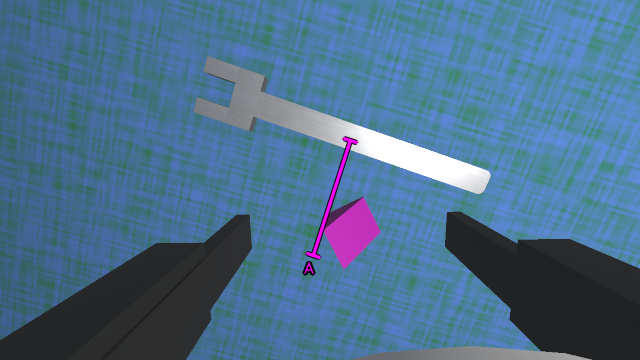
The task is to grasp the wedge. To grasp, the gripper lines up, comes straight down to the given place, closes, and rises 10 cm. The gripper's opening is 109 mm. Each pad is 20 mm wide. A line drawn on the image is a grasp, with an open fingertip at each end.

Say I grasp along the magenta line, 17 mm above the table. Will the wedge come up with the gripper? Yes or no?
No
